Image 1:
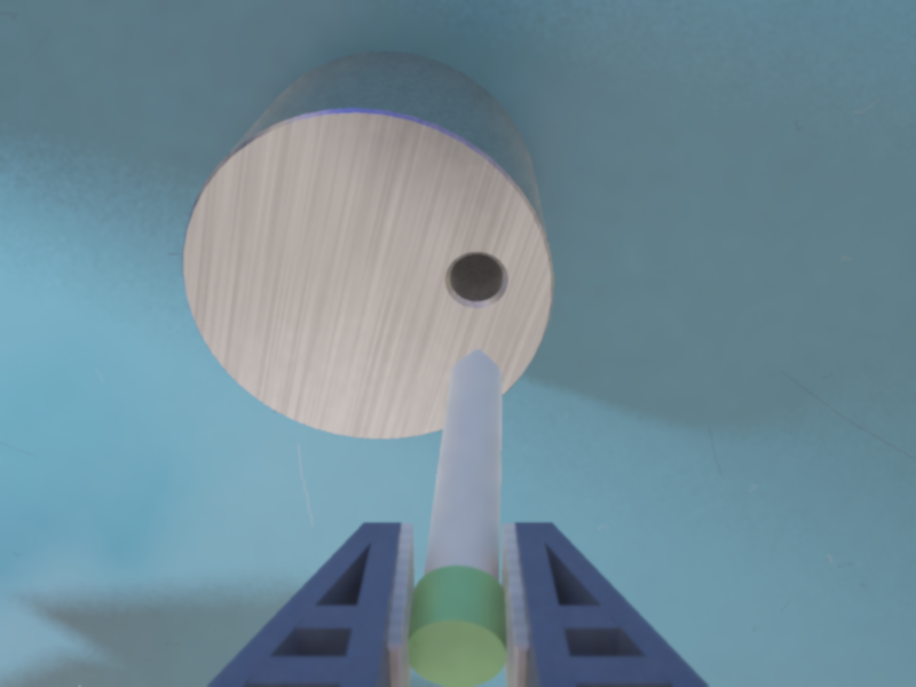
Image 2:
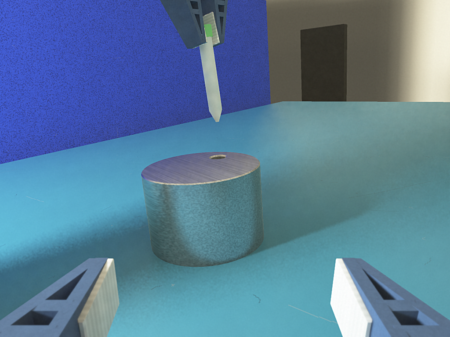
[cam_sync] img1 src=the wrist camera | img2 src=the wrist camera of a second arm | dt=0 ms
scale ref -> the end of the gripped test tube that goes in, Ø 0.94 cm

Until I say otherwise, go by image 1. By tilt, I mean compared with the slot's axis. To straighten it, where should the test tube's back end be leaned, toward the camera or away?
It should be leaned away from the camera.

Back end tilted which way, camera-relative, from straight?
Toward the camera.

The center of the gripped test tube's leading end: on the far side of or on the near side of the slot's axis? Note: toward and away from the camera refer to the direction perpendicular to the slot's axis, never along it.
Far side

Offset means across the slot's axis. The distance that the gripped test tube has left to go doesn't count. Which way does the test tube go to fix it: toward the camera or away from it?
Toward the camera, 1.8 mm.

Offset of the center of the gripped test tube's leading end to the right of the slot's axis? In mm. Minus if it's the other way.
+0.1

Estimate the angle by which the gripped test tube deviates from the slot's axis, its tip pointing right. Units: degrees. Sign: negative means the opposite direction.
+2

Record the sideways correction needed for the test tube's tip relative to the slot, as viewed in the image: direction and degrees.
Left, 2°
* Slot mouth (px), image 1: [476, 280]
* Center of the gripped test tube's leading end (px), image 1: [477, 354]
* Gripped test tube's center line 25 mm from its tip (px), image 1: [472, 432]
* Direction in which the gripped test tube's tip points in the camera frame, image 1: [0.06, -0.49, 0.87]
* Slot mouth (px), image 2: [218, 156]
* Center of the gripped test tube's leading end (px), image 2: [217, 121]
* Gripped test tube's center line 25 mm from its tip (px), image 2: [212, 87]
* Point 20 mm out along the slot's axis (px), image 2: [216, 130]
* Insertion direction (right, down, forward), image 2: [0.08, 0.96, 0.27]
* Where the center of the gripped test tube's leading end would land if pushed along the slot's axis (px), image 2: [220, 157]
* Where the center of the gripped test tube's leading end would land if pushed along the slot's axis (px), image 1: [477, 287]
